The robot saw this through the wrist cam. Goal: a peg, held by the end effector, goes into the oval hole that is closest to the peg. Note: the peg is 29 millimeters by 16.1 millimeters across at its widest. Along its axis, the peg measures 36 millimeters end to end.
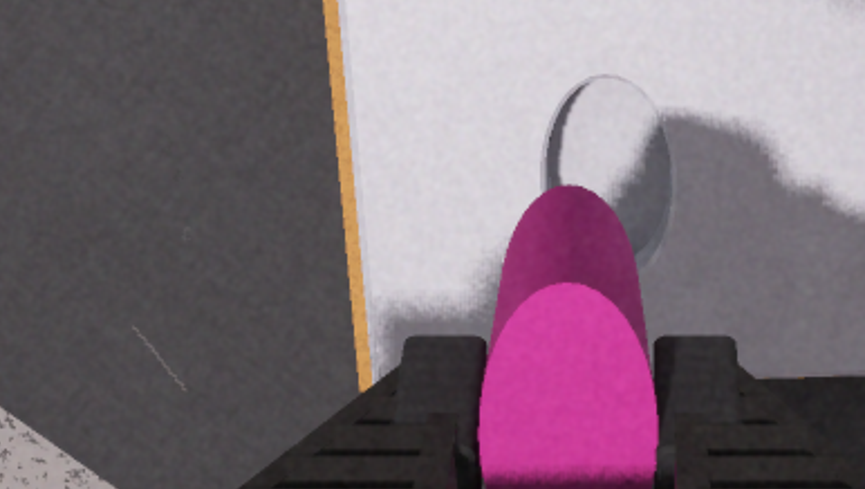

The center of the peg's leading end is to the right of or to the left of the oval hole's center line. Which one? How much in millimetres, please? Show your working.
Leading end at (570, 308), oval hole at (608, 182)
Gap along the axis ≈ 60.7 mm
Pushed straight in, it lands at (586, 168)
Its miss has a component of 23.4 px to the left
Scale that way ≈ 6.5 px/mm
Offset = 23.4 / 6.5 = 3.6 mm
So: Left, 3.6 mm
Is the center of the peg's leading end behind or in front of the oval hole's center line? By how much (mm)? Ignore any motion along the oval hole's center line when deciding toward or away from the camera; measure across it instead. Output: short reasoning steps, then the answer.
Leading end at (570, 308), oval hole at (608, 182)
Gap along the axis ≈ 60.7 mm
Pushed straight in, it lands at (586, 168)
Its miss has a component of 12.1 px toward the viewer
Scale that way ≈ 6.26 px/mm
Offset = 12.1 / 6.26 = 1.9 mm
So: In front, 1.9 mm
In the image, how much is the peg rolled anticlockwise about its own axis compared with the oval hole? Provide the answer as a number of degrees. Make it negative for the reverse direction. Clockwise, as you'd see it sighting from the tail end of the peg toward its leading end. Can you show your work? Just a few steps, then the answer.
Across its leading end, its midline runs from (499, 308) to (640, 307)
Matched to the oval hole, that would run from (499, 311) to (640, 304)
So it's rolled about 2° clockwise
So: -2
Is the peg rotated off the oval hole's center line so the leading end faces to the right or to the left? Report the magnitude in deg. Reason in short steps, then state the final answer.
Leading end at (570, 308)
30 mm back along its center line: (568, 410)
If it were straight, that would be at (556, 420)
The difference has a component of 11.1 px to the right
At about 10.64 px/mm, that's 11.1 / 10.64 = 1.0 mm
Its tail end leans asin(1.0 / 30) = 2° that way, so its leading end points to the left
So: Left, 2°
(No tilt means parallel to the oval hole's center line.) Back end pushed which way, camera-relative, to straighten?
Away from the camera.
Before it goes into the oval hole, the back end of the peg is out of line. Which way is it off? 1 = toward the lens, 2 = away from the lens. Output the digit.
1
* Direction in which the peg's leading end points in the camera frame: [-0.04, -0.24, 0.97]
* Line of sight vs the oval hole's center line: 16°
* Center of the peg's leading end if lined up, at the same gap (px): (600, 326)
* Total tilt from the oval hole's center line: 3°
